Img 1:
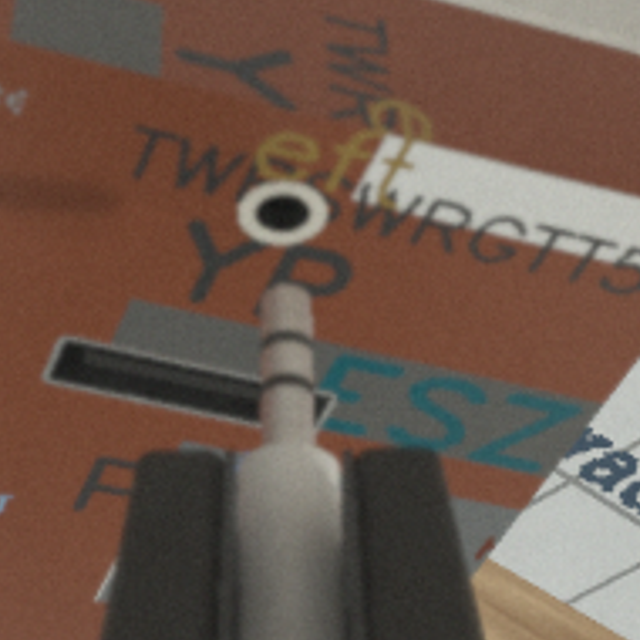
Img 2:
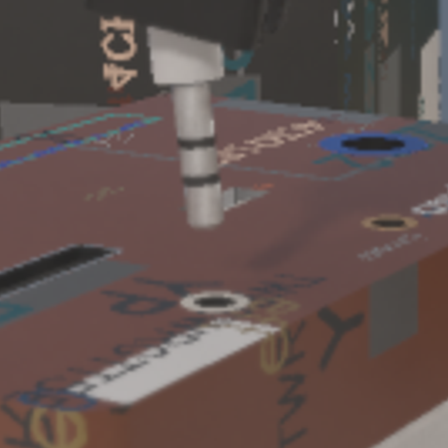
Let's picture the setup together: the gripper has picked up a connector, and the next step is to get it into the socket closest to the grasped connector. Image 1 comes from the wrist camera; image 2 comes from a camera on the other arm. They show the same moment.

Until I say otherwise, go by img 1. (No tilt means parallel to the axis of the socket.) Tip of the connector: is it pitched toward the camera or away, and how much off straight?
Toward, 5°
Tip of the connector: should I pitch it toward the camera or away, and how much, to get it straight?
Away, 5°
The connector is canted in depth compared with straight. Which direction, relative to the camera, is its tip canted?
Toward the camera
